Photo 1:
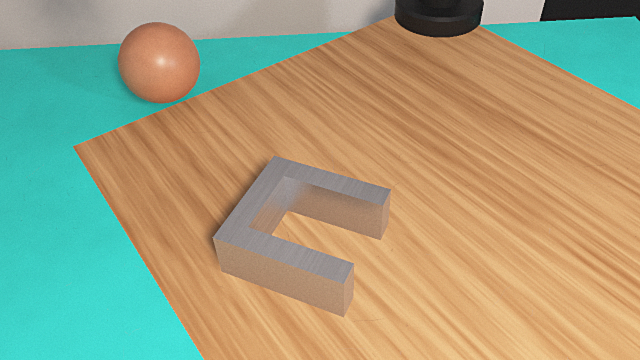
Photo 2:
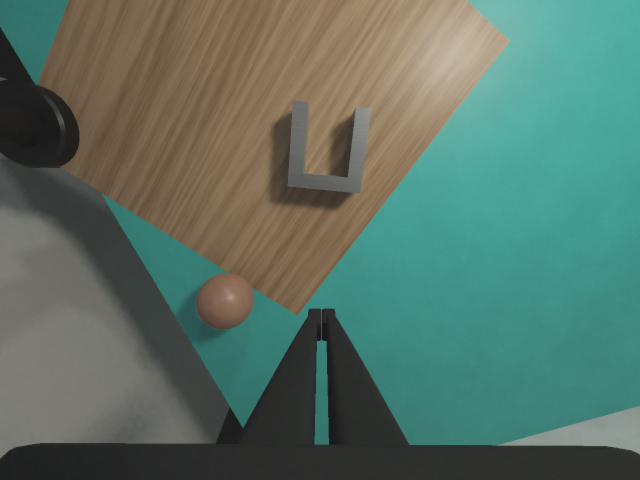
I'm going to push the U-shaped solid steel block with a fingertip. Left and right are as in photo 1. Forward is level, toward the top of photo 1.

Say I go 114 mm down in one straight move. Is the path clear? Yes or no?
Yes
